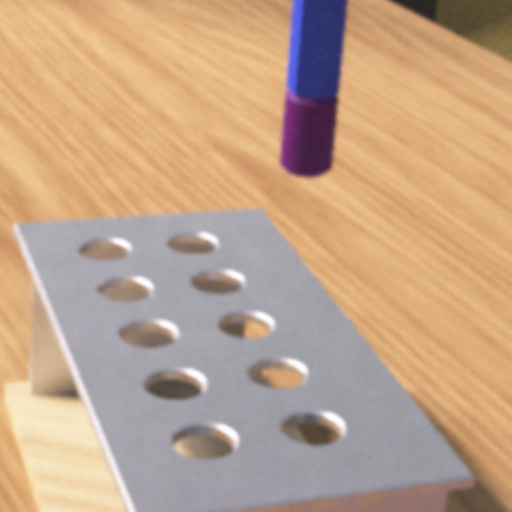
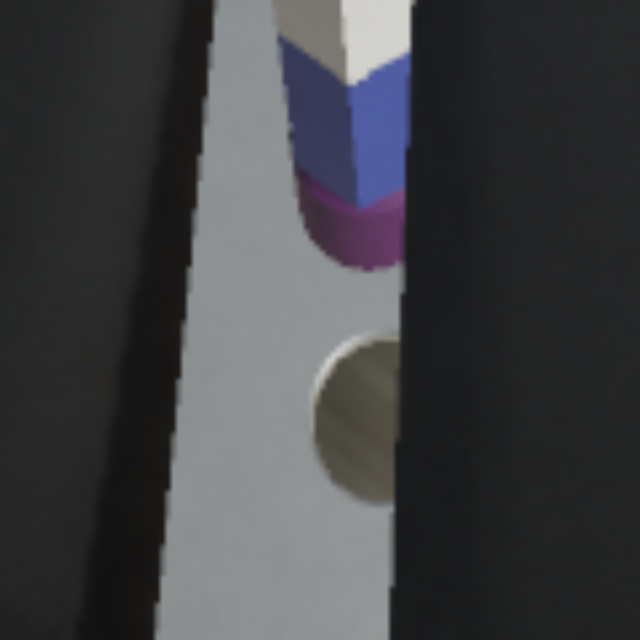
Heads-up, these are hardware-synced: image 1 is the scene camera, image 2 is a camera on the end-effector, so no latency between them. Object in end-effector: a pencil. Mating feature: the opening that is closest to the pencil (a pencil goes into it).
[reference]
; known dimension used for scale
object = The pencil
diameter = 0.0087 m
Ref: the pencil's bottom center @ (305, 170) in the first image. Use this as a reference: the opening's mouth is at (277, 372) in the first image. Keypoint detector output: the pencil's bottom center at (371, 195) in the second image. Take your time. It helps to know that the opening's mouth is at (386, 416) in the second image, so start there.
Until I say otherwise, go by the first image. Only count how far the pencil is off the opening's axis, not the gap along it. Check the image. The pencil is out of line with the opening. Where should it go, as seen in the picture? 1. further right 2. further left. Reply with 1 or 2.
2
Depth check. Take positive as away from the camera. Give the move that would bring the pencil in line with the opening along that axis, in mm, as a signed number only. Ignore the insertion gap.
+4
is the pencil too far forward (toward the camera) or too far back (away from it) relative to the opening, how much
too far forward, 4 mm
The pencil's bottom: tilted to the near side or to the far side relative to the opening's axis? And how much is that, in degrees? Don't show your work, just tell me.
1° to the far side
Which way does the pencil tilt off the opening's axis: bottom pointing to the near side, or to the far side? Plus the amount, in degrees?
1° to the far side
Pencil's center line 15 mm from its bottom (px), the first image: (313, 83)
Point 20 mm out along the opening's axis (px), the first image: (285, 269)
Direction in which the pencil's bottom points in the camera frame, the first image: [-0.09, 0.93, 0.35]
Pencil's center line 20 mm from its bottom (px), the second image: (363, 93)
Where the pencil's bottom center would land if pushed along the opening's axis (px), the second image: (385, 347)
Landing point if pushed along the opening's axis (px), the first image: (286, 384)
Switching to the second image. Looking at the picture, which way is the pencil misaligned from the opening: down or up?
Up
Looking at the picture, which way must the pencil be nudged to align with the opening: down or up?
Down
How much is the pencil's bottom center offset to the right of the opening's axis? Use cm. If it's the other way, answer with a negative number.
0.0
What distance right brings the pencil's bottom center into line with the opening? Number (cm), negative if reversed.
0.0
